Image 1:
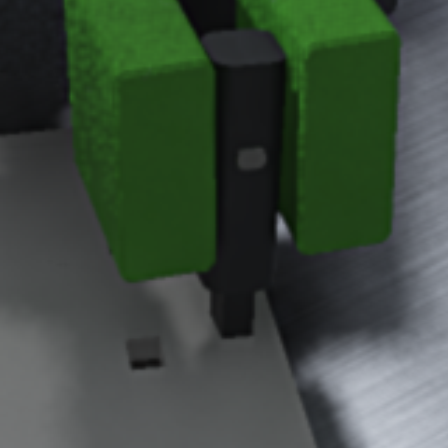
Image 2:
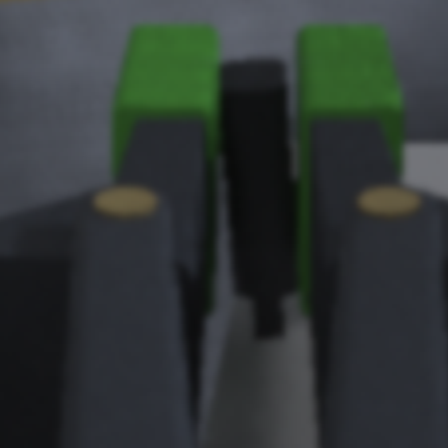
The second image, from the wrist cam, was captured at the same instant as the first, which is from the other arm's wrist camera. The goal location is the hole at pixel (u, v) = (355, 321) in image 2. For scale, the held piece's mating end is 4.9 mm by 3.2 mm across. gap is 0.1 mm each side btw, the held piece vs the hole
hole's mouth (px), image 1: (145, 353)
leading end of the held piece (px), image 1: (230, 325)
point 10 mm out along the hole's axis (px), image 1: (142, 268)
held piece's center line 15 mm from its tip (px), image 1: (237, 191)
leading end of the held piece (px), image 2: (269, 327)
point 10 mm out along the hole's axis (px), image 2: (357, 239)
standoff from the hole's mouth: 0 mm
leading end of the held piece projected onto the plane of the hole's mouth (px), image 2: (269, 330)
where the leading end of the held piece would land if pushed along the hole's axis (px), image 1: (230, 329)

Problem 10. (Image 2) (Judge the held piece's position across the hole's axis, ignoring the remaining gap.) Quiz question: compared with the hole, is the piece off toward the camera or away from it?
Toward it

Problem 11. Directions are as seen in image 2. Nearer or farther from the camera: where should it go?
farther

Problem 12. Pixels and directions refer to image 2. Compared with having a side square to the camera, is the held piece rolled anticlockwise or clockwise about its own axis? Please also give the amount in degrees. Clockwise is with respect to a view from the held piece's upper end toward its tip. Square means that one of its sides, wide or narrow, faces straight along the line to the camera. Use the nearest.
Can't tell exactly from this view: probably between 17° clockwise and 22° anticlockwise. A closer look or another angle would help.

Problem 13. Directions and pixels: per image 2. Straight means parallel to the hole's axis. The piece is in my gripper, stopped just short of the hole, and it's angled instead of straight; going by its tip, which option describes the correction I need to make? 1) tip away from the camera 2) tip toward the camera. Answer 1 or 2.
2

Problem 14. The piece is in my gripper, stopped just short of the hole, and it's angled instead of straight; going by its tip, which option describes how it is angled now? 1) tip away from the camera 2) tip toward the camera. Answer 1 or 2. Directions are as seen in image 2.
1

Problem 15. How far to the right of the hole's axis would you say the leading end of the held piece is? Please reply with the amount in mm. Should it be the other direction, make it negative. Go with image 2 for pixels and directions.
-9
